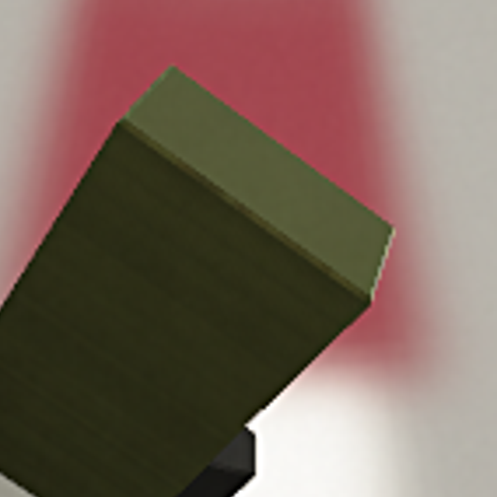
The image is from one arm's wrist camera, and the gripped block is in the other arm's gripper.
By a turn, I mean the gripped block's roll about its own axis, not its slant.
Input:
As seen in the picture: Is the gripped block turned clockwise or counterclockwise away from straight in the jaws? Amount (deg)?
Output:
21° clockwise

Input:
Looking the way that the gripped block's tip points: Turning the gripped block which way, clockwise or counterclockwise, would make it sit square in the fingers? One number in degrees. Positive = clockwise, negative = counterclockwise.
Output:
21

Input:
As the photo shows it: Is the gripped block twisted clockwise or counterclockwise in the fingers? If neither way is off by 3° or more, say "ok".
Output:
Clockwise

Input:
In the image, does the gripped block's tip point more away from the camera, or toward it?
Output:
Toward

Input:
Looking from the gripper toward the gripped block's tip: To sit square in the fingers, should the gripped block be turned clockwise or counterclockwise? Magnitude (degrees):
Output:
21° clockwise
